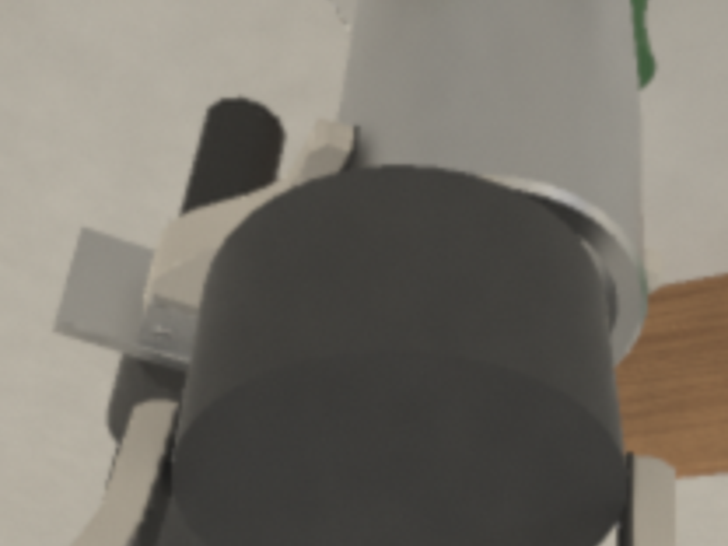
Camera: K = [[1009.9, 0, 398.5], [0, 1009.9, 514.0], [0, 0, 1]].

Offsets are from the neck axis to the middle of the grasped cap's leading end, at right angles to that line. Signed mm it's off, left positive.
11.5 mm
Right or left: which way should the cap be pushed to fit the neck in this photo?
It should be pushed to the right.
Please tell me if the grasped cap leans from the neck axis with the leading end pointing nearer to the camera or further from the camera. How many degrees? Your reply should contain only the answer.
nearer, 0.3 deg
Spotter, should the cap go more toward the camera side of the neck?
No
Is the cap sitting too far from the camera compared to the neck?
No
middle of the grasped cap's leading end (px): [403, 329]
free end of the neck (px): [480, 315]
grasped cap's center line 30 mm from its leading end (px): [398, 502]
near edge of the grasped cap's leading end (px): [406, 163]
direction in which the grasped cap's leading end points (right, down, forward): [0.02, -0.84, 0.55]
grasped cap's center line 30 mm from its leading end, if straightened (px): [387, 501]
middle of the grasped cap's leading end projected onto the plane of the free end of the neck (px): [408, 276]
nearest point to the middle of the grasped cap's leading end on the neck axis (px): [479, 368]
